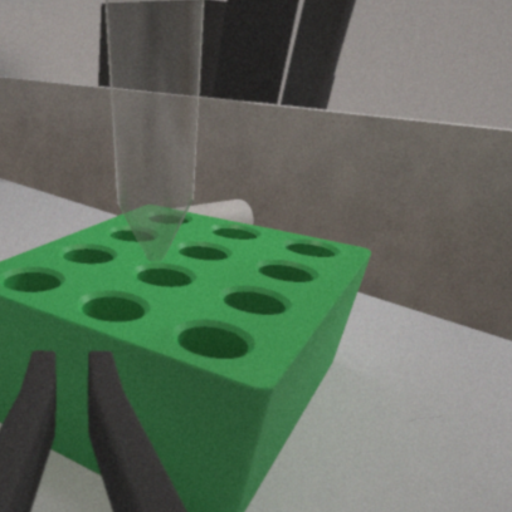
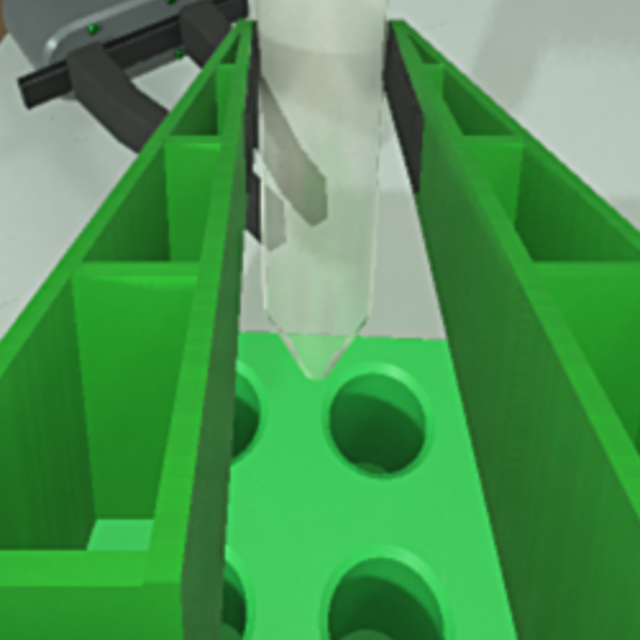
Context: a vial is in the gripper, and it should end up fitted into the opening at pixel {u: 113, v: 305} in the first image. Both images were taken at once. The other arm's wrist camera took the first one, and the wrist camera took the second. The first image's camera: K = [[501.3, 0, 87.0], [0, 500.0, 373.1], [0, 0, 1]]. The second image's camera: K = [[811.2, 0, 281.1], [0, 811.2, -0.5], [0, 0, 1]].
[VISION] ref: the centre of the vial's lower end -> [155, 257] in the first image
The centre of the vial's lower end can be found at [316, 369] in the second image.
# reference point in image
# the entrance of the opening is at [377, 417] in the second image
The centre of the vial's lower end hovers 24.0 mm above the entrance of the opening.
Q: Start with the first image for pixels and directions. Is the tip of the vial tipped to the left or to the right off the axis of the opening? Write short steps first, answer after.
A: Tip at [155, 257]
50 mm back along its center line: [154, 108]
If it were straight, that would be at [172, 100]
The difference has a component of 18.2 px to the left
At about 3.36 px/mm, that's 18.2 / 3.36 = 5.4 mm
Its upper end leans asin(5.4 / 50) = 6° that way, so its tip points to the right
Final answer: right

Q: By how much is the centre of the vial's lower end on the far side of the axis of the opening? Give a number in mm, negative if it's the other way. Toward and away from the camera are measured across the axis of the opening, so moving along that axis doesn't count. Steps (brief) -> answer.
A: The first image: tip at [155, 257], opening at [113, 305]
The second image: tip at [316, 369], opening at [377, 417]
Let g be the gap along the axis, d the offset away from the first image's camera, and s the offset to the right in the first image
s ≈ 14.3 mm
In the first image it looks 18.2 mm out along the axis: 0.91 g + 0.42 d - 0.02 s = 18.2
In the second image it looks 7.1 mm out along the axis: 0.41 g - 0.7 d - 0.59 s = 7.1
Solving: g = 24.1 mm, d = -8.1 mm
Final answer: -8.1

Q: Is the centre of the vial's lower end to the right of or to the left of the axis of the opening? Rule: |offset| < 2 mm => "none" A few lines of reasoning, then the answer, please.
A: Tip at [155, 257], opening at [113, 305]
Gap along the axis ≈ 24.0 mm
Pushed straight in, it lands at [148, 316]
Its miss has a component of 36.2 px to the right
Scale that way ≈ 2.54 px/mm
Offset = 36.2 / 2.54 = 14.3 mm
Final answer: right

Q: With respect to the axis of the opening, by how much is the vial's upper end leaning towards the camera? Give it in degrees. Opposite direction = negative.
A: 12
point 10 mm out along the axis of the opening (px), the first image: [115, 282]
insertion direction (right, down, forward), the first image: [-0.03, 0.84, 0.54]
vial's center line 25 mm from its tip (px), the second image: [317, 291]
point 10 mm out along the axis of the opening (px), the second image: [380, 399]
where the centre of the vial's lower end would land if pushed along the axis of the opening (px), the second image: [314, 414]

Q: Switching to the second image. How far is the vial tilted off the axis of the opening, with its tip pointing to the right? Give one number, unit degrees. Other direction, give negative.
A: 2

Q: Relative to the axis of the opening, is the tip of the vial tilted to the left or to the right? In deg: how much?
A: 2° right
